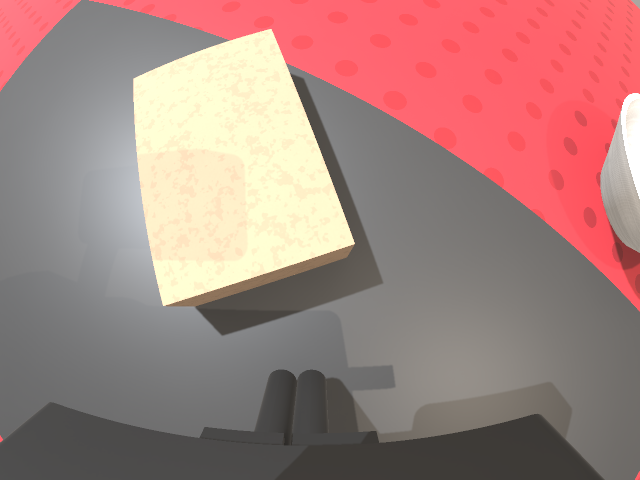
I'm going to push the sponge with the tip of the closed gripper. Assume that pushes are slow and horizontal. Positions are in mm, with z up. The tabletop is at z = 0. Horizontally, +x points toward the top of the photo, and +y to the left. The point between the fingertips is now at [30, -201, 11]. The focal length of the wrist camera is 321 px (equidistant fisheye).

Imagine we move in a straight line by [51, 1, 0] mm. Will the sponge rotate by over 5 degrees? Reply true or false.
true

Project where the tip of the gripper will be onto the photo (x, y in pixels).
[294, 240]
